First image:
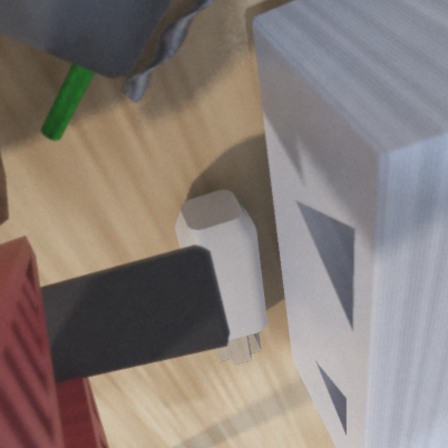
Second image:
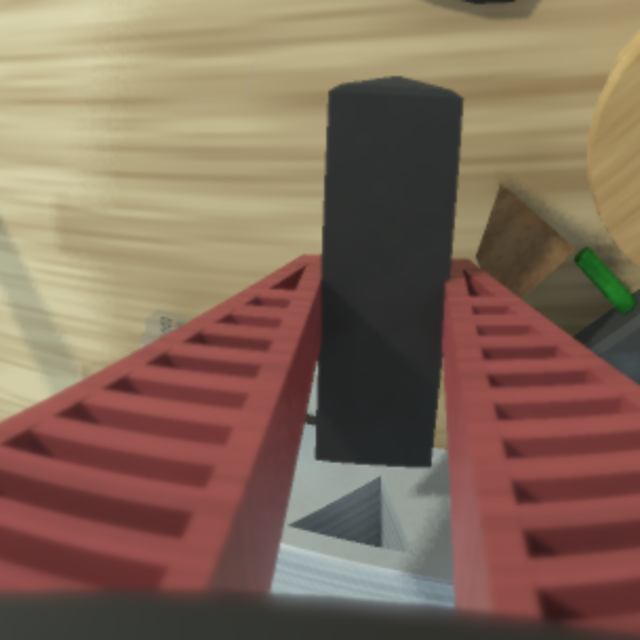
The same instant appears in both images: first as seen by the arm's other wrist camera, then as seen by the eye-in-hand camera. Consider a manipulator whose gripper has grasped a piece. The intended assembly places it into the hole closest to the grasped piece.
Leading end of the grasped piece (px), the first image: [214, 277]
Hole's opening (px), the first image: [332, 253]
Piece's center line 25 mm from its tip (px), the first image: [74, 313]
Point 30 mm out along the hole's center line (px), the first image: [154, 307]
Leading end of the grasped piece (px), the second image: [374, 450]
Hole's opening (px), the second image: [360, 517]
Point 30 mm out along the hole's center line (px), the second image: [362, 403]
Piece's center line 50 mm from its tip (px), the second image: [389, 205]
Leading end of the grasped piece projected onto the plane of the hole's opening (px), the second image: [372, 518]
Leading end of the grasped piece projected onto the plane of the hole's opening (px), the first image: [330, 241]

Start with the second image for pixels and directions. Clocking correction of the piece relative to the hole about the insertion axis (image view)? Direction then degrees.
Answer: CW 14 deg

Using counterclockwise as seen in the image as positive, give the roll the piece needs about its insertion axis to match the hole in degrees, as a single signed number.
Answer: -14

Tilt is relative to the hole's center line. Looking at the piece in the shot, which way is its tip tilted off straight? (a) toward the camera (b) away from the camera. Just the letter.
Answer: a

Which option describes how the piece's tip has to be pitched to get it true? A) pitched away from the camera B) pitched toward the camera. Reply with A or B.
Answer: A

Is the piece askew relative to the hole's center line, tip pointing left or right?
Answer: Left

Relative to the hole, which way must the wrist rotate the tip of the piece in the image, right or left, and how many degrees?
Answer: Right, 2 degrees

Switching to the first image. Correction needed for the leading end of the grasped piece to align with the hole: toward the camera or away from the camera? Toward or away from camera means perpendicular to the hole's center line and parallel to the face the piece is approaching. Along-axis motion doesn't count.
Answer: Away

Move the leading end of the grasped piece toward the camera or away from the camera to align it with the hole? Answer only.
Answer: Away
